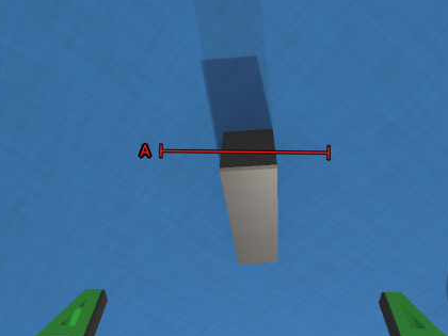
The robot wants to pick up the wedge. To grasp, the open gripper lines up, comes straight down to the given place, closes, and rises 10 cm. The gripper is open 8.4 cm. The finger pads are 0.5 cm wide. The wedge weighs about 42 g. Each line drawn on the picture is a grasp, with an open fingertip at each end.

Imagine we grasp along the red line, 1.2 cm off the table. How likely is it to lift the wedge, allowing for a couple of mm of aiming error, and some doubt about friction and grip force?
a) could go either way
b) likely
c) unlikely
b
